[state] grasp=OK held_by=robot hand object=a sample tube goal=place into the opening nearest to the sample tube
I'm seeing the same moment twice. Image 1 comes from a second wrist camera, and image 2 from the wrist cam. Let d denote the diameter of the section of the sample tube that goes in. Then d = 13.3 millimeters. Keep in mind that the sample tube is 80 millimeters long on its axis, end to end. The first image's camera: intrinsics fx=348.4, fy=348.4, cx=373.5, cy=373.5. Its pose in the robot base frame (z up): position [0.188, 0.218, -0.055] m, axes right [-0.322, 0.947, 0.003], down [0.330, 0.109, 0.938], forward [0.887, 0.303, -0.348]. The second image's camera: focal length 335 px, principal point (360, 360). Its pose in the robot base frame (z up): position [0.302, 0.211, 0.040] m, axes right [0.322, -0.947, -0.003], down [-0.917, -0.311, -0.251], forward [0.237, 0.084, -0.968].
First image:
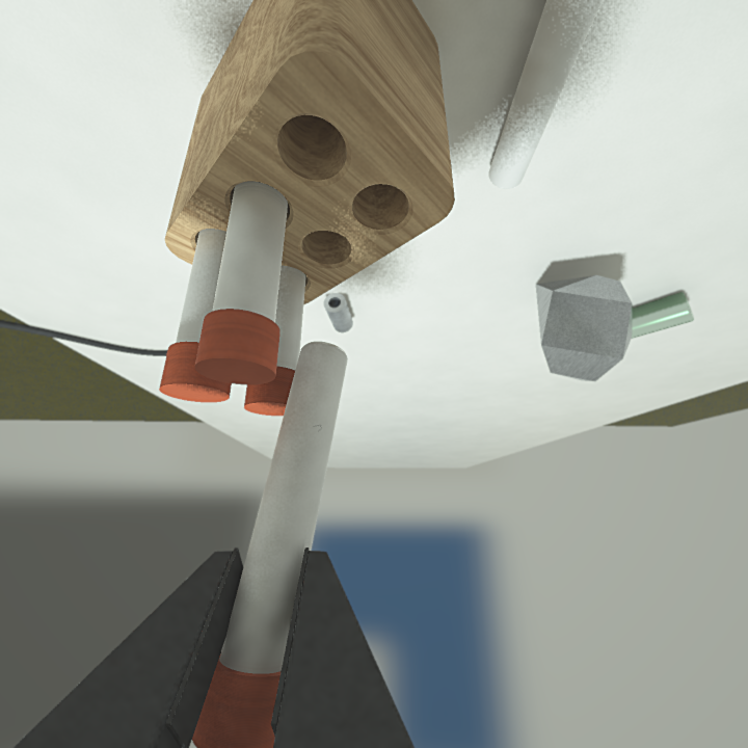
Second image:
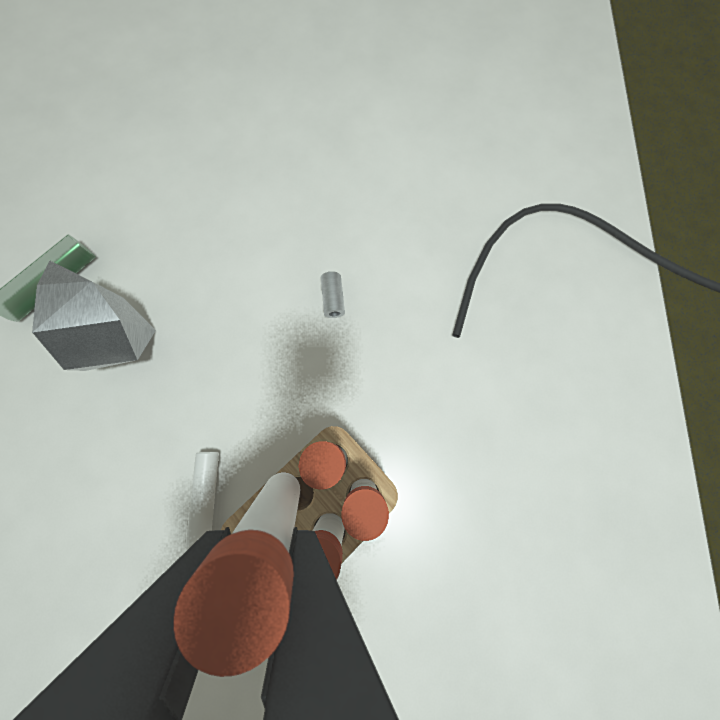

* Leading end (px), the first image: (325, 352)
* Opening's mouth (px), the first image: (326, 251)
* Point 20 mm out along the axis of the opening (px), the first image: (323, 309)
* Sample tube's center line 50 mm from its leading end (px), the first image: (280, 549)
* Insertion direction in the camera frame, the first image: [0.00, -0.94, 0.35]
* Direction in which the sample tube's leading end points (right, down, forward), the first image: [0.14, -0.89, 0.43]
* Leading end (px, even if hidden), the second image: (282, 490)
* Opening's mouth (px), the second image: (297, 493)
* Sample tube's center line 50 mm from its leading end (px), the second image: (263, 537)
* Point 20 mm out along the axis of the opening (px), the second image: (288, 500)
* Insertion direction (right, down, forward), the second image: [0.00, 0.25, 0.97]
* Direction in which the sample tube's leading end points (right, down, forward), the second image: [-0.14, 0.16, 0.98]
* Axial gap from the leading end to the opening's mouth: 30.7 mm
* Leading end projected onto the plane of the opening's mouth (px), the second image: (297, 482)
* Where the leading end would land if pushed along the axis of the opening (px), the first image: (329, 262)
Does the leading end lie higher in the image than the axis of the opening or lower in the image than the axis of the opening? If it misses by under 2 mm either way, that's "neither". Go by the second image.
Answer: Higher
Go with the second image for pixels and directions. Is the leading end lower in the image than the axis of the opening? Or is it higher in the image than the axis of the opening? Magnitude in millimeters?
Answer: Higher, 5.1 mm
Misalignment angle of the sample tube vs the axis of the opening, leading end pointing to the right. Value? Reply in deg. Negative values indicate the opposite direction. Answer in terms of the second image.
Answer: -8
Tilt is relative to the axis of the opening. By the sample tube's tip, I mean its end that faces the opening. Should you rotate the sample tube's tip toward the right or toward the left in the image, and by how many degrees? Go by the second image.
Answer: Toward the right, 8°
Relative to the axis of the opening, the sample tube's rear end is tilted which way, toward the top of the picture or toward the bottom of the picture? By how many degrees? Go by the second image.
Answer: Down, 5°
